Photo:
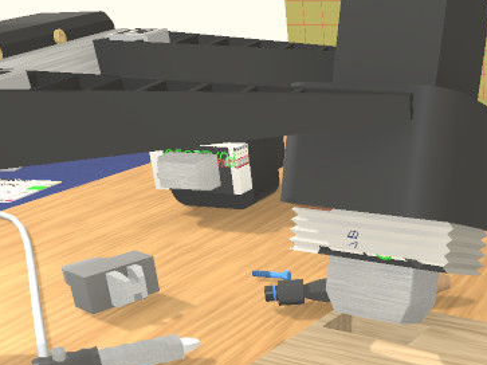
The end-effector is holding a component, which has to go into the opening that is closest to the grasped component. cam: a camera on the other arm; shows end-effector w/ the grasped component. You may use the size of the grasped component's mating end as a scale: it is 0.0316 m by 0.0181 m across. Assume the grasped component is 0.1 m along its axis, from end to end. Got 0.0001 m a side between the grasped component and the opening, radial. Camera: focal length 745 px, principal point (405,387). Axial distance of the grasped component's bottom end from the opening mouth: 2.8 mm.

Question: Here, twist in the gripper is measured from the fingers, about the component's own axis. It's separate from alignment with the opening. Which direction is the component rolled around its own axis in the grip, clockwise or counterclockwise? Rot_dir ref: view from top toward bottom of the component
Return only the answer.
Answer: clockwise
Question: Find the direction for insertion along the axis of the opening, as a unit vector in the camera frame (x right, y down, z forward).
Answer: [0.02, 0.88, 0.48]
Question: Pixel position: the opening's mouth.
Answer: (377,325)
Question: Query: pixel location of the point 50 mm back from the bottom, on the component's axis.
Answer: (397,158)
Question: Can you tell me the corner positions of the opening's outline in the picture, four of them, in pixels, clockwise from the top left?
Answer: (321,326), (351,307), (433,323), (407,345)
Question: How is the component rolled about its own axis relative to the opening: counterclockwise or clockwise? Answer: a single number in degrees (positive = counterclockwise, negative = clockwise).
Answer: -2
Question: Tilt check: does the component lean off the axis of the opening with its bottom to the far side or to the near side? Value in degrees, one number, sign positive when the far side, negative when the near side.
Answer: -17
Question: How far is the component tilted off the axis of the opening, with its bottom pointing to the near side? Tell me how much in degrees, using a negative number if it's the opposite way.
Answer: 17
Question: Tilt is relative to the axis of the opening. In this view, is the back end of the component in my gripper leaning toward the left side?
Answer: No
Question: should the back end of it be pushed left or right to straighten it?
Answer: left
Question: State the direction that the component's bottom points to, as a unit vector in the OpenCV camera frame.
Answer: [-0.13, 0.97, 0.19]
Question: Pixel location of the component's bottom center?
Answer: (377,317)
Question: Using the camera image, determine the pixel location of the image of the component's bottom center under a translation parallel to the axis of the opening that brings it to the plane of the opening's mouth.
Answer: (377,325)
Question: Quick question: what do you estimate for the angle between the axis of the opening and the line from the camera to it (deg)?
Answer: 66°
